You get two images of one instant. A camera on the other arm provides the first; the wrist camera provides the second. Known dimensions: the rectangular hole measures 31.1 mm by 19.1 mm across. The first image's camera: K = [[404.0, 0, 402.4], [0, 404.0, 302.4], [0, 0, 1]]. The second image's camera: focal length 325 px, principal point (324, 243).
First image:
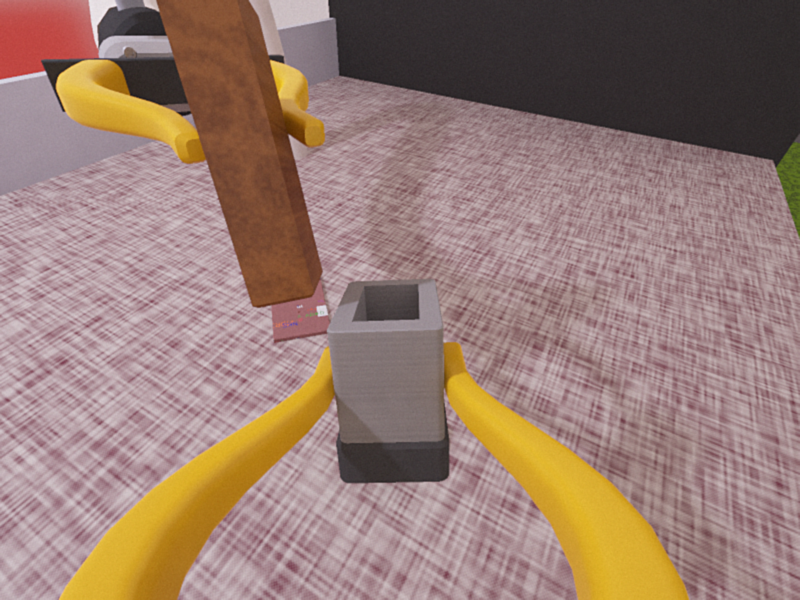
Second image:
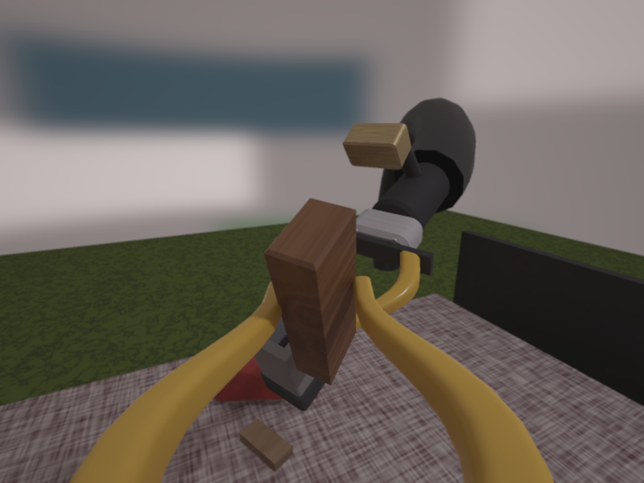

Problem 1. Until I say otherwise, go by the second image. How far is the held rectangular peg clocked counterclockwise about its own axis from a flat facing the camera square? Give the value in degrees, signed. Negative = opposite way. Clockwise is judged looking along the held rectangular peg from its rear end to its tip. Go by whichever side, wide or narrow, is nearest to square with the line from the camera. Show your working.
Across its tip, its midline runs from (313, 345) to (341, 357)
Square to the camera, that would run from (311, 353) to (343, 349)
So it's rolled about 33° clockwise
=> -33
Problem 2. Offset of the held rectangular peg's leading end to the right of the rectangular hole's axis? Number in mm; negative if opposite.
+15.0
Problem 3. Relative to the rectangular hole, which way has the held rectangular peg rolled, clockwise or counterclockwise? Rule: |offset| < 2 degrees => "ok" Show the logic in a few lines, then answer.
Across its tip, its midline runs from (313, 345) to (341, 357)
Matched to the rectangular hole, that would run from (314, 343) to (340, 359)
So it's rolled about 7° counterclockwise
=> Counterclockwise
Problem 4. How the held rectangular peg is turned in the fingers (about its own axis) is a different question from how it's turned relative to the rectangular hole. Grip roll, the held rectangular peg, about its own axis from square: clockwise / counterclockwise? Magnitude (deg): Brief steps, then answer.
Across its tip, its midline runs from (313, 345) to (341, 357)
Square in the fingers, that would run from (311, 351) to (343, 350)
So it's rolled about 27° clockwise
=> 27 degrees clockwise
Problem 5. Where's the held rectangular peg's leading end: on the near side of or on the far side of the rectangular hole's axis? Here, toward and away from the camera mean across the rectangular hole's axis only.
Near side
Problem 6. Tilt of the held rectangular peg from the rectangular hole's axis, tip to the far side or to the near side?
Far side
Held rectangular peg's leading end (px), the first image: (292, 290)
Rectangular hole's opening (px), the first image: (388, 300)
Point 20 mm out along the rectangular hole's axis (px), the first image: (384, 237)
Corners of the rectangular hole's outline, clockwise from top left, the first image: (363, 286), (418, 284), (420, 319), (351, 321)
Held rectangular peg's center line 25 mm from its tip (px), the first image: (271, 215)
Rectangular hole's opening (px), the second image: (289, 320)
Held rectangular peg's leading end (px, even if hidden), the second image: (327, 351)
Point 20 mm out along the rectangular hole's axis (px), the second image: (281, 296)
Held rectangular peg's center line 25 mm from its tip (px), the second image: (324, 324)
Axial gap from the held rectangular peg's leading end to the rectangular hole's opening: 2.1 mm
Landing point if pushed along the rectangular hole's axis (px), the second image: (328, 353)
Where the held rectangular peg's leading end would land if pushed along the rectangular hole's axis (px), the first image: (293, 296)
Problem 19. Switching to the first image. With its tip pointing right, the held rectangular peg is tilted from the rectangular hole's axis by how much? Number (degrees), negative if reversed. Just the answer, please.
+7
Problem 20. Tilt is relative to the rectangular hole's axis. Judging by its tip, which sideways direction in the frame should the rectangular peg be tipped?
Left
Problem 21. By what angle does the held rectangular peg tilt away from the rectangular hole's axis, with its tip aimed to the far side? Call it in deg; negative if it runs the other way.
-5
